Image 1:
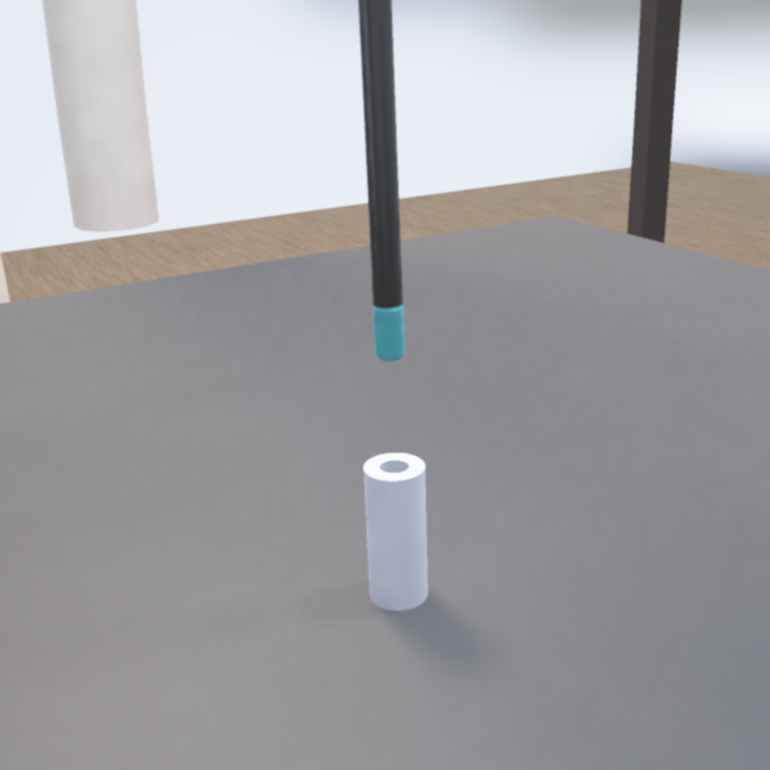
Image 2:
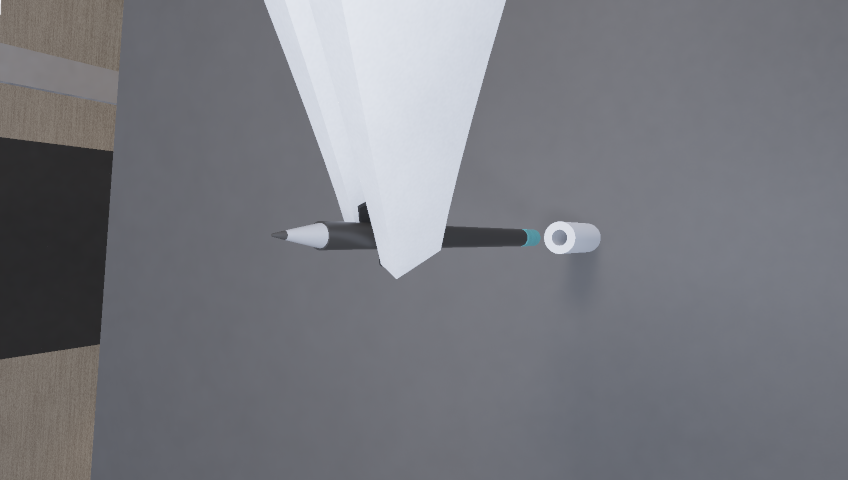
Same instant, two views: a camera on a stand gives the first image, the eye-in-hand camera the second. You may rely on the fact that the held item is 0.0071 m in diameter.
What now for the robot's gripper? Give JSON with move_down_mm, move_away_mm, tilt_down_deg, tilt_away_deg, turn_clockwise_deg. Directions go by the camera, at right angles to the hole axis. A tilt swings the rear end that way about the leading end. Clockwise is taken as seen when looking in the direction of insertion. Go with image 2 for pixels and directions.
{"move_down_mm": 0.0, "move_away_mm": 0.0, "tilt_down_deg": 0, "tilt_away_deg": 0, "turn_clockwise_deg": 0}
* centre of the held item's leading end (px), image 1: (390, 357)
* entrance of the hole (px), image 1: (394, 466)
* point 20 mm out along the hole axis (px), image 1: (391, 392)
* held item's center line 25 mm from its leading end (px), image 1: (385, 255)
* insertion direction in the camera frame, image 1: [0.04, 0.93, 0.37]
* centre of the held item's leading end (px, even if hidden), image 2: (533, 237)
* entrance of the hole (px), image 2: (559, 237)
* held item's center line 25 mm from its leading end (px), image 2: (506, 237)
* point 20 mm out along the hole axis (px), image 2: (542, 237)
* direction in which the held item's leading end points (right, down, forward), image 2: [0.60, 0.00, 0.80]
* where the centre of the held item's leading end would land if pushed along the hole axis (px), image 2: (559, 237)
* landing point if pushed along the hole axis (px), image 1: (394, 466)
